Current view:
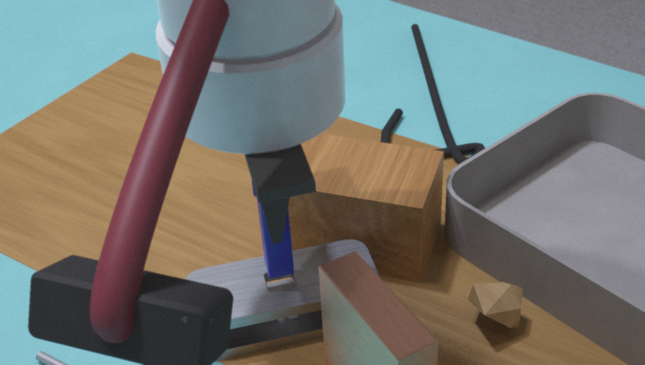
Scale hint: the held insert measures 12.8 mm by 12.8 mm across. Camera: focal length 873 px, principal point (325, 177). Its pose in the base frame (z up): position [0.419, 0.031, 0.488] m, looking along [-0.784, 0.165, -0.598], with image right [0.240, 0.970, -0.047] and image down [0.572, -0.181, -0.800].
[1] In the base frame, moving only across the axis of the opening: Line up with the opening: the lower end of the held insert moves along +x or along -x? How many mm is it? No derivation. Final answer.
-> -x, 1 mm
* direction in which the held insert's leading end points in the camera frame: [0.04, 0.77, 0.63]
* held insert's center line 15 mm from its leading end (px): (277, 246)
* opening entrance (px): (280, 279)

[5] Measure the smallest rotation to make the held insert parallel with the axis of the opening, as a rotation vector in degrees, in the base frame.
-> [0, -2, 0]

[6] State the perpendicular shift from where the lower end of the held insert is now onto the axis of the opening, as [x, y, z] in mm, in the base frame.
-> [-0.8, 0.0, 0.0]
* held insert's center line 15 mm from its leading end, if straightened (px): (277, 245)
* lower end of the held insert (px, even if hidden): (279, 268)

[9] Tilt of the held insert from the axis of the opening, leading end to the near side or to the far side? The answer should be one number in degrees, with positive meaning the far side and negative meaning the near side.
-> 2.4
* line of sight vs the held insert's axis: 45.2°
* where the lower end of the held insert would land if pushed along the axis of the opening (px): (280, 280)
